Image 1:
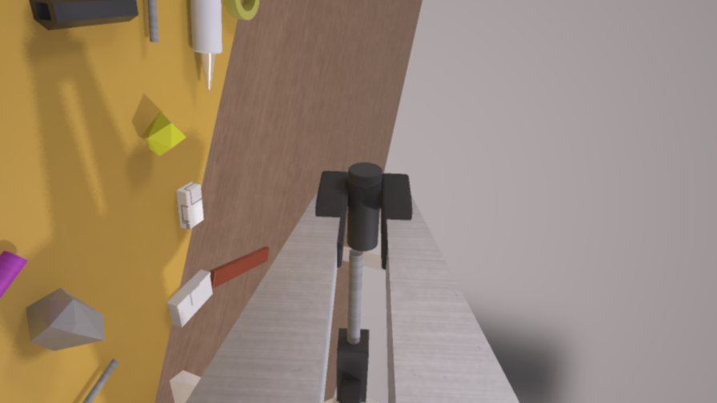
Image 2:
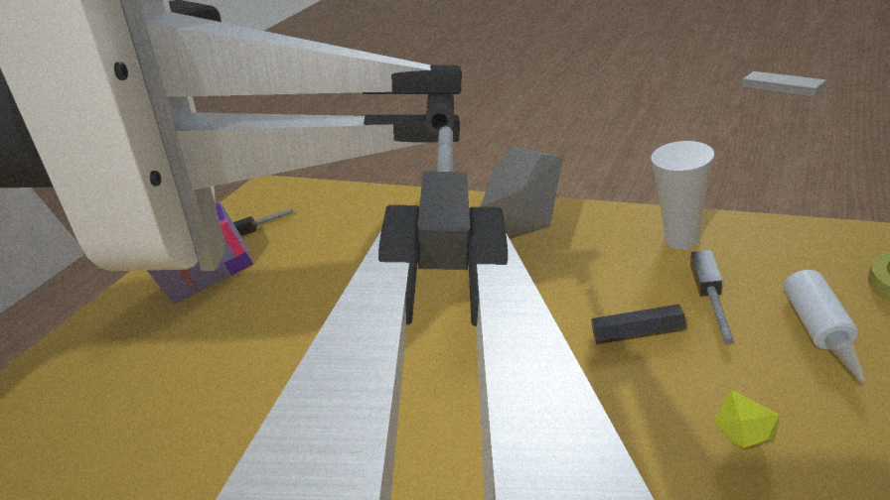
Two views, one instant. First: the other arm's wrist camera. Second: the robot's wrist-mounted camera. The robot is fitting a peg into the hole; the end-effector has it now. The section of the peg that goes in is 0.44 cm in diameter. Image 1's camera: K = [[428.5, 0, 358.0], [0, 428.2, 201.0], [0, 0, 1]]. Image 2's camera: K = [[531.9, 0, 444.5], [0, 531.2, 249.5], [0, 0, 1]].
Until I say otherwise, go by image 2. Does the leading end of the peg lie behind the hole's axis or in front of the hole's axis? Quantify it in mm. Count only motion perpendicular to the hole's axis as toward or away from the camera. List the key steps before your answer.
Image 2: tip at [445, 133], hole at [439, 121]
Image 1: tip at [356, 252], hole at [362, 242]
Let g be the gap along the axis, d the offset away from image 2's camera, and s the offset to the right in image 2
s ≈ 2.1 mm
In image 2 it looks 3.4 mm out along the axis: 0.36 g + 0.93 d - 0.02 s = 3.4
In image 1 it looks 3.1 mm out along the axis: 0.82 g + 0.01 d - 0.57 s = 3.1
Solving: g = 5.2 mm, d = 1.7 mm
So: 1.7 mm behind
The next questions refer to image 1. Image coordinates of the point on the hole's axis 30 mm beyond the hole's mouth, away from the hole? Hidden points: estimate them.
[359, 316]
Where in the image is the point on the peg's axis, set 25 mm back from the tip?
[354, 312]
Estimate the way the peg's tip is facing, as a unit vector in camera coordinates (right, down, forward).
[0.03, -0.87, -0.49]
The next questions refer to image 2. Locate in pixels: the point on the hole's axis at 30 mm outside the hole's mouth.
[437, 161]
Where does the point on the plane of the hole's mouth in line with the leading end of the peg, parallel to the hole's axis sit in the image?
[446, 127]
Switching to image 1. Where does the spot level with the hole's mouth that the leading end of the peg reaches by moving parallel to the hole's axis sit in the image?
[356, 238]
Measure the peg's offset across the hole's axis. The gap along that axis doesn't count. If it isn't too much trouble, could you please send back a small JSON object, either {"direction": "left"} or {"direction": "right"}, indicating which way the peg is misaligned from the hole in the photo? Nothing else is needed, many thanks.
{"direction": "left"}
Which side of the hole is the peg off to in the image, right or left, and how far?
Left, 1.7 mm
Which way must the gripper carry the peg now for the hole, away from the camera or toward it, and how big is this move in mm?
Toward the camera, 2.1 mm.
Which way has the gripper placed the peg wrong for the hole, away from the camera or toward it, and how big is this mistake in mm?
Away from the camera, 2.1 mm.
